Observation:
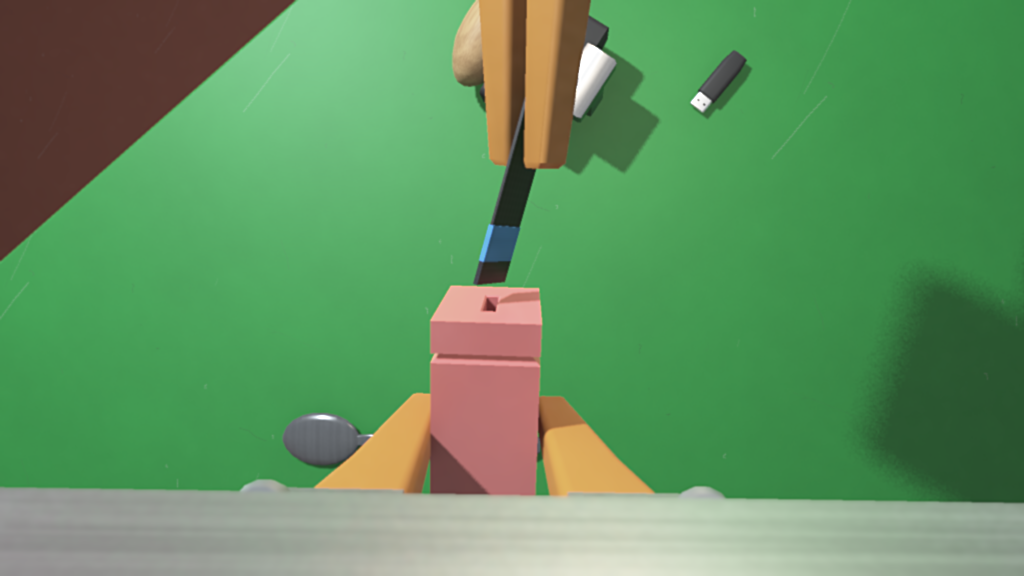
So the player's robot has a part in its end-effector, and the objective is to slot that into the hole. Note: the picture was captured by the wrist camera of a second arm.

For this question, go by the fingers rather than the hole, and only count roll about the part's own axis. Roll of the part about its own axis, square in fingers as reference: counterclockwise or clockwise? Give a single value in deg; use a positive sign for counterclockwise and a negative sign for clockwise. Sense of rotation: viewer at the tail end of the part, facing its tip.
+29
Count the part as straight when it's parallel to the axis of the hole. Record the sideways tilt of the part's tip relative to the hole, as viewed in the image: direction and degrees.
Left, 14°
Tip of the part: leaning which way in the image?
Left
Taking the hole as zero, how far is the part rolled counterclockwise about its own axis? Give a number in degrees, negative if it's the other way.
-25
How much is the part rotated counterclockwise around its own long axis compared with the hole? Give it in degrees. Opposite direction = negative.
-25
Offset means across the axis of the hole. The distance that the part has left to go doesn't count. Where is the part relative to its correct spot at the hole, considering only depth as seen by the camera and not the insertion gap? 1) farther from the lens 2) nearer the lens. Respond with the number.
1
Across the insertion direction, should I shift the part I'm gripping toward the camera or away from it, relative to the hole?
I should shift it toward the camera.
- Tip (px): [489, 283]
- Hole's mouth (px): [491, 302]
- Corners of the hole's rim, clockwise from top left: [486, 295], [498, 295], [495, 311], [482, 310]
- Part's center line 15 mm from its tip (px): [513, 197]
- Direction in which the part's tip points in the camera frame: [-0.27, 0.94, 0.19]
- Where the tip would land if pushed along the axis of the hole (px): [489, 299]
